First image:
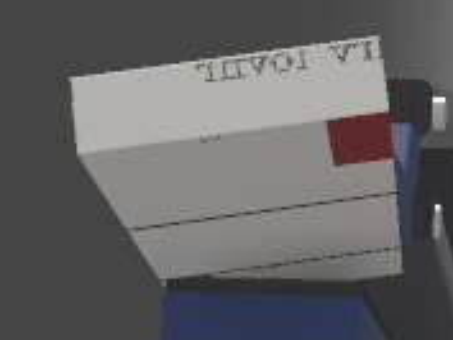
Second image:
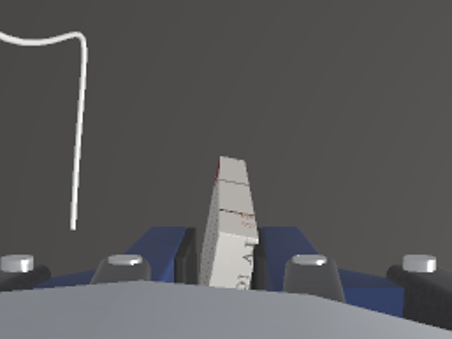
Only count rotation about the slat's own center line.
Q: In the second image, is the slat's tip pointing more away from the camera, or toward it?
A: Away
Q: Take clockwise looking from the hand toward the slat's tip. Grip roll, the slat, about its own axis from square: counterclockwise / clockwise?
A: Clockwise
